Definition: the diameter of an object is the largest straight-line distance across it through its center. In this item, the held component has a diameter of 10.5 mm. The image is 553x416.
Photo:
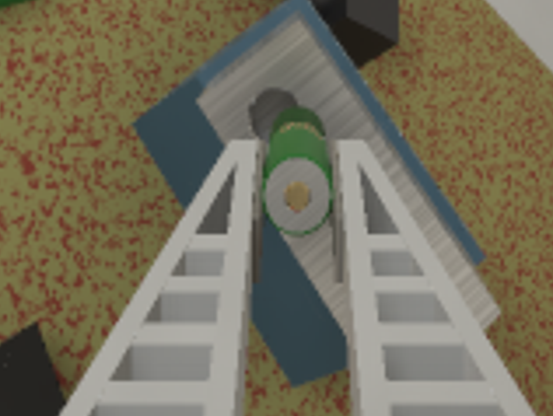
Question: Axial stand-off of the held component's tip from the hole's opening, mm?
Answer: Hard to tell from nearly end-on: about 15 to 38 mm. A look from the side would help.
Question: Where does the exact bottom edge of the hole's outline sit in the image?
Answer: (275, 146)
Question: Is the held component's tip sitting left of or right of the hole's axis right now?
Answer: Right
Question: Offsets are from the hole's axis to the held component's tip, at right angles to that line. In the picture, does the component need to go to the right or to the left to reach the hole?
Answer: It needs to go to the left.
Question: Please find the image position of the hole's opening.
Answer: (275, 117)
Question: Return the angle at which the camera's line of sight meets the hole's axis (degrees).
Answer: 9
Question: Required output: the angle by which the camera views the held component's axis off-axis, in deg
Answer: 10
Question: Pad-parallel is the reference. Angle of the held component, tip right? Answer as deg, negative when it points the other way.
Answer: 0
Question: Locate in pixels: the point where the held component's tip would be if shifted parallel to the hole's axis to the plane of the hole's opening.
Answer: (297, 116)
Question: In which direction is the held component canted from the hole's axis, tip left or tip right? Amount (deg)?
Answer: 0 degrees
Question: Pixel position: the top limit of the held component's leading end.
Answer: (297, 107)
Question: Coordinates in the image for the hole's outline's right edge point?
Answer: (300, 117)
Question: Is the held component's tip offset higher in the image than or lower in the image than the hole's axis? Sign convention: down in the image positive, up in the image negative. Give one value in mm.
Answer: -0.1
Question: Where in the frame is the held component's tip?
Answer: (297, 136)
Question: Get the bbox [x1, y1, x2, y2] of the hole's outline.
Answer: [249, 89, 300, 146]
